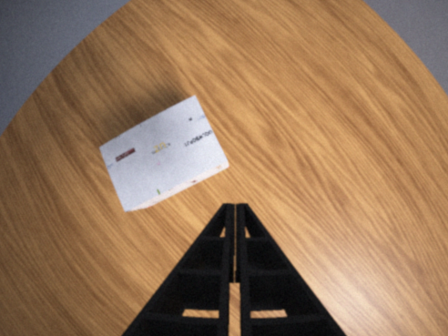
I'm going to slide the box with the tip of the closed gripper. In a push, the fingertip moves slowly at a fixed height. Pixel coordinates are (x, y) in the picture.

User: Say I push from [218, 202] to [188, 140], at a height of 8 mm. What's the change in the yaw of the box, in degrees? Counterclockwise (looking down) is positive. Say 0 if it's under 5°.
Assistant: 33
